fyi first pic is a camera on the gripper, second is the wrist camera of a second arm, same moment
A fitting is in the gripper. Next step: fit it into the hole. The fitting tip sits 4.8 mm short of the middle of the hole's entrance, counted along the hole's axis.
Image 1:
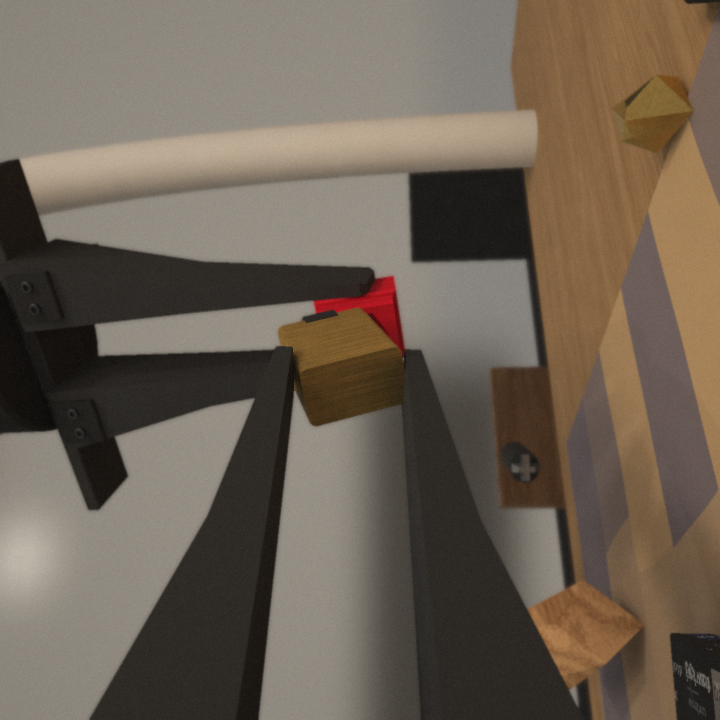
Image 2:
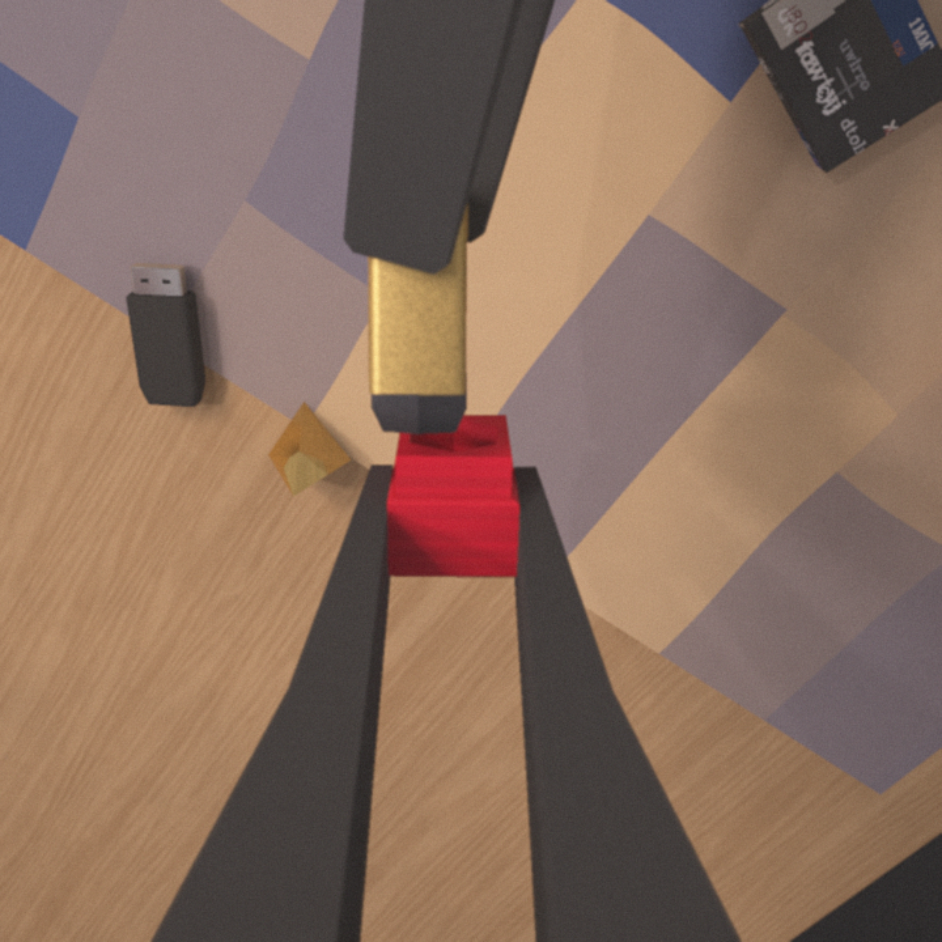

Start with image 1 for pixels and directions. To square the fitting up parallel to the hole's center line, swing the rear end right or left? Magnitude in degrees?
14.2° left

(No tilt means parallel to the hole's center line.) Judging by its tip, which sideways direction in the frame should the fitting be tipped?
Right

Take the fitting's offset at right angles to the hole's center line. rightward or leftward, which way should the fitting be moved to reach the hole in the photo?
rightward

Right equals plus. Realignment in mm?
13 mm

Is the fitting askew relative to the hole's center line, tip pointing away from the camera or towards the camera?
Away

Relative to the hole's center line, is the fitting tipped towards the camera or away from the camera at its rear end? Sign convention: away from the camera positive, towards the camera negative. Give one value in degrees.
-3.5

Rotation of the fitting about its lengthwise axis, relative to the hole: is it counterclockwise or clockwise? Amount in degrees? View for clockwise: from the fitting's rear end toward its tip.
0.5° clockwise

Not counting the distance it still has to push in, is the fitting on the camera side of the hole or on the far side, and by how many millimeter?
On the camera side, 3 mm.

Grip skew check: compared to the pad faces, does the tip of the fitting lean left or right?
Left
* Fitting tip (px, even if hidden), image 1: (320, 334)
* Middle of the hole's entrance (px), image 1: (360, 340)
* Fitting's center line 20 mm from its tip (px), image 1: (335, 356)
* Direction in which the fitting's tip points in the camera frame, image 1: [-0.25, -0.35, 0.90]
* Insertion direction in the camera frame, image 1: [0.00, -0.40, 0.91]
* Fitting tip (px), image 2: (420, 430)
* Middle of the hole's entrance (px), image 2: (454, 434)
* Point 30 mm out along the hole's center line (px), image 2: (456, 275)
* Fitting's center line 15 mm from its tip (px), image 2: (420, 344)
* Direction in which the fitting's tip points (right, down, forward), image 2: [-0.01, 0.99, 0.14]
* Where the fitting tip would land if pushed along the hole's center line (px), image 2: (420, 455)
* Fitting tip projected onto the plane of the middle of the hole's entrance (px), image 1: (320, 328)
